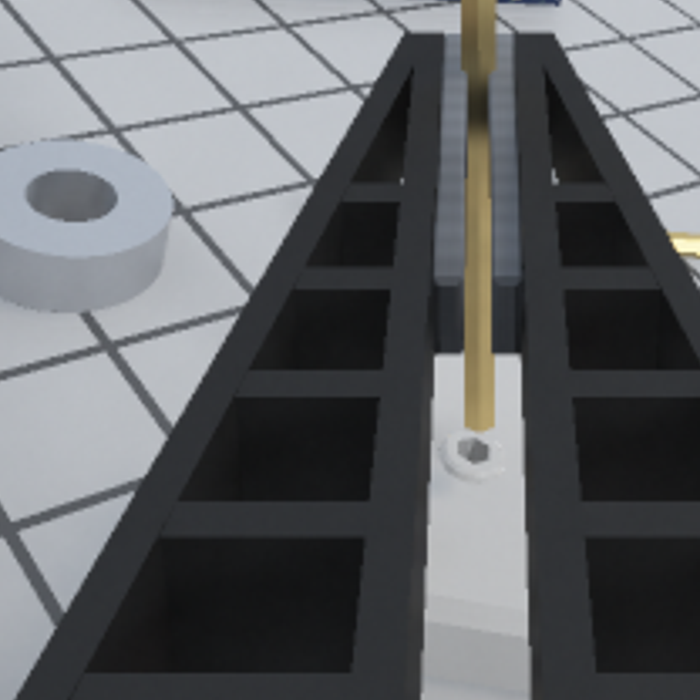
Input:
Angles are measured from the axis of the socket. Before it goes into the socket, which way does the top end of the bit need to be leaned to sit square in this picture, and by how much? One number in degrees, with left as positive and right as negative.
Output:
-13°
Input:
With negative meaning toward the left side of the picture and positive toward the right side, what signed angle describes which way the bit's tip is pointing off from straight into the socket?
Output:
+13°
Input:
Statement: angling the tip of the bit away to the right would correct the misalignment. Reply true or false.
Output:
false
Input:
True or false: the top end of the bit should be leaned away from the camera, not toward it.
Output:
True
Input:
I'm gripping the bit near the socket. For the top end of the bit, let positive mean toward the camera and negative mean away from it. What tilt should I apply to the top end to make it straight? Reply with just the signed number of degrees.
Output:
-3
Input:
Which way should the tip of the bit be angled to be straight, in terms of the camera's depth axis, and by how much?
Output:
Toward the camera, 3°
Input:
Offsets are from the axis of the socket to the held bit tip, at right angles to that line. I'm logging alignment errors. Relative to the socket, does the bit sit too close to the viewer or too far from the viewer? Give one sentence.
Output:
It sits too close to the viewer.
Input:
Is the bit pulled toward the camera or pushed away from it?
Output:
pulled
